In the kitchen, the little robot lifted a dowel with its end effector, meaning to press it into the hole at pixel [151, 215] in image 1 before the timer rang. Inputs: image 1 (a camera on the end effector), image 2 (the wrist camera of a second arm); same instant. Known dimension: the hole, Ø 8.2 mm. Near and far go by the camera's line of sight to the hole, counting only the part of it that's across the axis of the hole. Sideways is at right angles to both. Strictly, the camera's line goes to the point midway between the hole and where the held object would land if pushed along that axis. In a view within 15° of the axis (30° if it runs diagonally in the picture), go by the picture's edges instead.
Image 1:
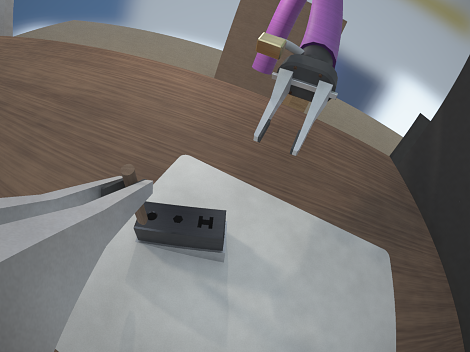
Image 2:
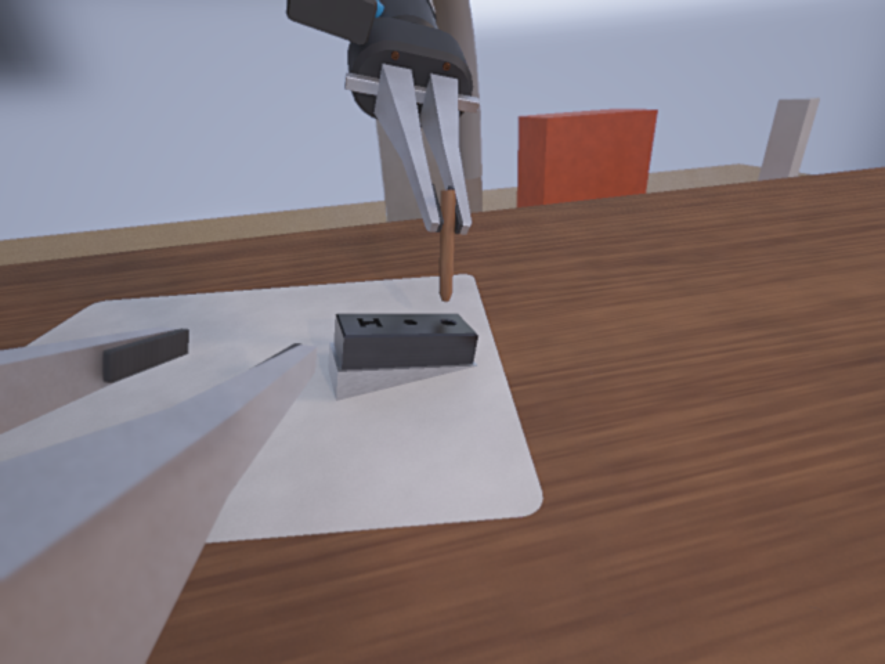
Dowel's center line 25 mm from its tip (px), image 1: (137,203)
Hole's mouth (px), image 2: (448,322)
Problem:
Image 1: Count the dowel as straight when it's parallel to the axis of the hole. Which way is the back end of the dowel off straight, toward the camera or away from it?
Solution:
Toward the camera, by 10°.
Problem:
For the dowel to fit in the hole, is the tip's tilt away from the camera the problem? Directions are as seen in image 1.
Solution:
Yes
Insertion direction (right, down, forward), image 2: [-0.14, 0.91, 0.39]
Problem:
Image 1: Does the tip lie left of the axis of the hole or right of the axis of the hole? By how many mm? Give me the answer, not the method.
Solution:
Left, 7.4 mm
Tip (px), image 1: (143,222)
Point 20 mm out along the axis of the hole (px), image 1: (147,198)
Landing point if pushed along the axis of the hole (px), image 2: (443,313)
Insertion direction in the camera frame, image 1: [-0.10, 0.74, 0.66]
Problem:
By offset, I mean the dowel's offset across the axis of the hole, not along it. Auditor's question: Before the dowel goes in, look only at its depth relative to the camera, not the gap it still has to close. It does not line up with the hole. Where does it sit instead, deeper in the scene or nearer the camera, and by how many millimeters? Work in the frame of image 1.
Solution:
Nearer the camera, 10.0 mm
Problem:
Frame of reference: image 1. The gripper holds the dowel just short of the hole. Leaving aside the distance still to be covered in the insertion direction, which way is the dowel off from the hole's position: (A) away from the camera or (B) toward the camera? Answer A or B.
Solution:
B
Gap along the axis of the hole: 7.3 mm
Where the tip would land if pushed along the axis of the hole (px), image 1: (145,228)
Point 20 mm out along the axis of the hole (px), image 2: (454,286)
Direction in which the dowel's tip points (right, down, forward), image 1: [-0.17, 0.63, 0.76]
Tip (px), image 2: (445,301)
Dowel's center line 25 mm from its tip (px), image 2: (446,255)
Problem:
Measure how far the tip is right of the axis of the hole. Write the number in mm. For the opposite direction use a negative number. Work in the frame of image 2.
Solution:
-3.4
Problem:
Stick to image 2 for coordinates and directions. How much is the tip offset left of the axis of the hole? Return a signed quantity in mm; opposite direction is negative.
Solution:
3.4
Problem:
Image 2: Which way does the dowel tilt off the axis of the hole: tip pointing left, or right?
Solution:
Right
